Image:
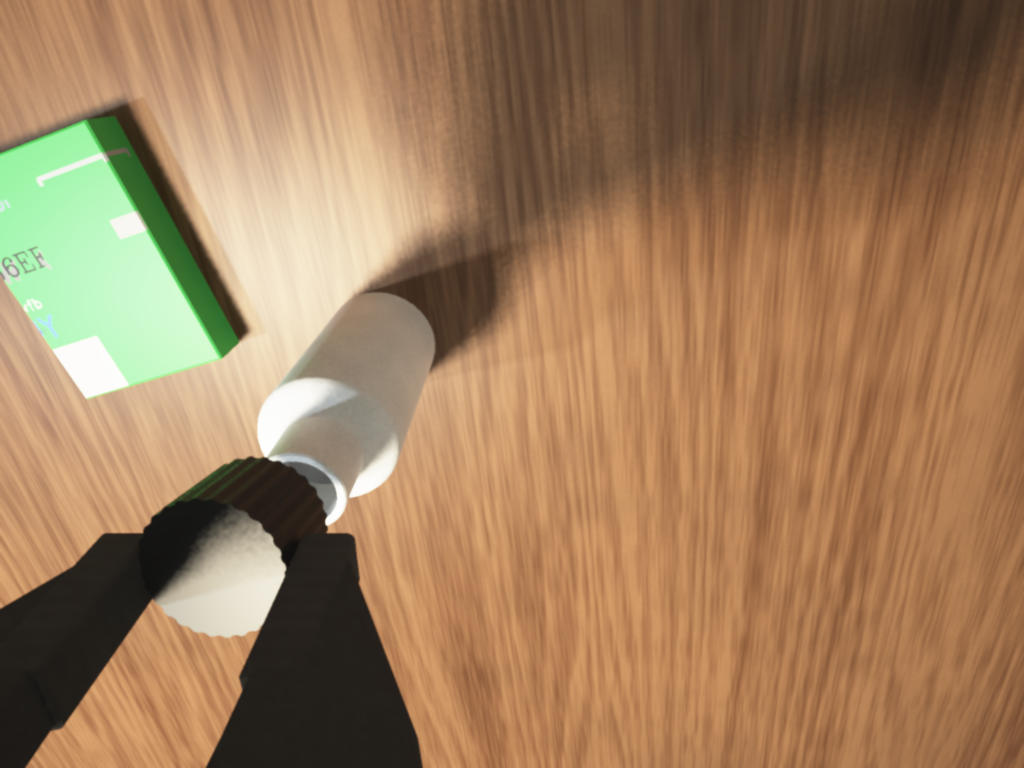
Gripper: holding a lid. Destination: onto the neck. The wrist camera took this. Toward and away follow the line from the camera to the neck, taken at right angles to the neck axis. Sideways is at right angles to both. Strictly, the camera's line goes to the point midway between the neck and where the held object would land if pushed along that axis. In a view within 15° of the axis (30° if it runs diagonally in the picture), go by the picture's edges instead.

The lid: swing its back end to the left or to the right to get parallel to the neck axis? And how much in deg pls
right, 9°

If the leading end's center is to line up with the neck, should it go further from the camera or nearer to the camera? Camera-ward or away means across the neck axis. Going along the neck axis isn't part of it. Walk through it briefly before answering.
Leading end at x=263, y=518, neck at x=299, y=493
Gap along the axis ≈ 16.3 mm
Pushed straight on, it lands at x=294, y=466
Its miss has a component of 22.4 px nearer to the camera
Scale that way ≈ 3.8 px/mm
Offset = 22.4 / 3.8 = 5.9 mm
Final answer: further

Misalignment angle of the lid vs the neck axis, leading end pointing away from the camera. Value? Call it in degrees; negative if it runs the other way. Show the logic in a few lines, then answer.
Leading end at x=263, y=518
10 mm back along its center line: x=234, y=546
If it were straight, that would be at x=239, y=558
The difference has a component of 6.8 px nearer to the camera
At about 4.37 px/mm, that's 6.8 / 4.37 = 1.6 mm
Its back end leans asin(1.6 / 10) = 9° that way, so its leading end points further from the camera
Final answer: +9
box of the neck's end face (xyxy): [252, 454, 346, 529]
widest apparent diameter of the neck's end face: 96 px
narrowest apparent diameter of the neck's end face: 72 px
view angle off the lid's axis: 38°
